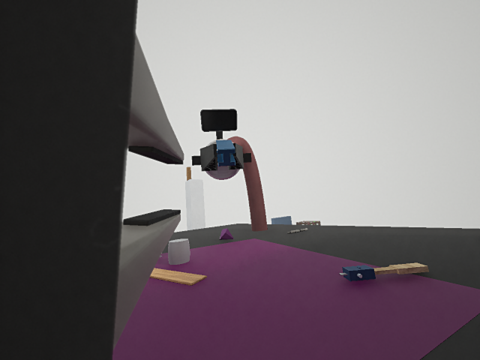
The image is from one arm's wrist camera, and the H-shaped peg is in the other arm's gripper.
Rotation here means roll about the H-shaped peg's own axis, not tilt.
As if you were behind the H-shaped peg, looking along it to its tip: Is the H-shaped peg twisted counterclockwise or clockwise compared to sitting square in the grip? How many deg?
0°
